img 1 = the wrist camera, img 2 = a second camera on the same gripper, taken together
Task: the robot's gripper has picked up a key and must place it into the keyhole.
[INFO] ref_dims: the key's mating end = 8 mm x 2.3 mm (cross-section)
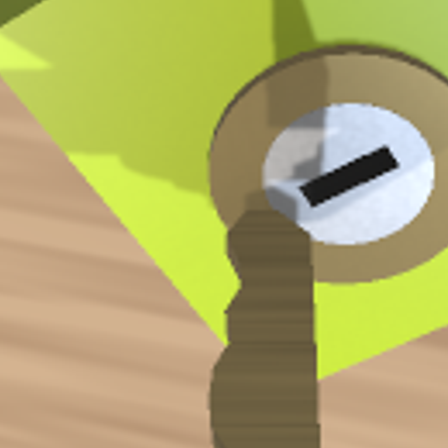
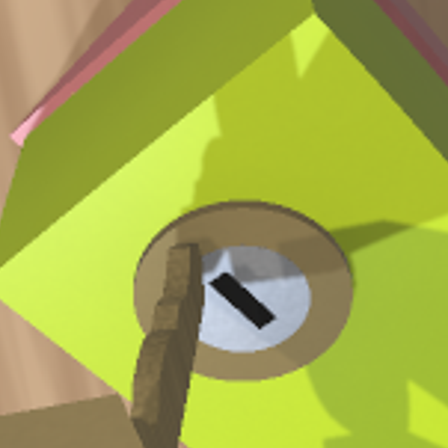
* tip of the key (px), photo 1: (261, 219)
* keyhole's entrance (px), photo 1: (348, 176)
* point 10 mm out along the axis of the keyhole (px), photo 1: (356, 252)
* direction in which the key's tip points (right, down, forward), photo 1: [-0.01, -0.75, 0.66]
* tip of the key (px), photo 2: (189, 253)
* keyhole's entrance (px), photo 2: (243, 300)
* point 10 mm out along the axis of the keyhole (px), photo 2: (244, 364)
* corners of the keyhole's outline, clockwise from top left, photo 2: (207, 283), (225, 270), (277, 317), (259, 329)
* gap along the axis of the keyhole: 0.0003 m
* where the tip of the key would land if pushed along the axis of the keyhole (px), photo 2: (189, 252)
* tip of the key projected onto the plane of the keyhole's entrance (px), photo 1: (261, 217)
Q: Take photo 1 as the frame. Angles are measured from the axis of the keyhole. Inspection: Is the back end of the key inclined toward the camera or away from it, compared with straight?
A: The back end is inclined 6.0° away from the camera.
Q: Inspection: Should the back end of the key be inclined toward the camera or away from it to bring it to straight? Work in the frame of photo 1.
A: The back end should be inclined 6.0° toward the camera.
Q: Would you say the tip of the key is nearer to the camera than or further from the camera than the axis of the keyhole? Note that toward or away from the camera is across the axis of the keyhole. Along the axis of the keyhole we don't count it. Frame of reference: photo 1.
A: further
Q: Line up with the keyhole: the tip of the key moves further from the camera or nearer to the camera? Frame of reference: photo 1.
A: nearer
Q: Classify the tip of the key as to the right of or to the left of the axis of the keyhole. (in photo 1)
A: left
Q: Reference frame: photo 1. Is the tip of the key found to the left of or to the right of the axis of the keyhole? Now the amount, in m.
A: left, 0.0073 m
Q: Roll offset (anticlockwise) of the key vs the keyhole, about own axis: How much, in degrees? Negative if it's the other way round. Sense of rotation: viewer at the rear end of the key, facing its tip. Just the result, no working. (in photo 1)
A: -30.9
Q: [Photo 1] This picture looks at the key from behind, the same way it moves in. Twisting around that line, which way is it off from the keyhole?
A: Clockwise.
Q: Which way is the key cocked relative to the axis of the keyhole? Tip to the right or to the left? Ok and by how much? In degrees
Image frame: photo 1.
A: right, 0.2°
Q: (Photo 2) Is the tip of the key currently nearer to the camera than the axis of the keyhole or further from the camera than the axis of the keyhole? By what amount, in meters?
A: nearer, 0.0061 m
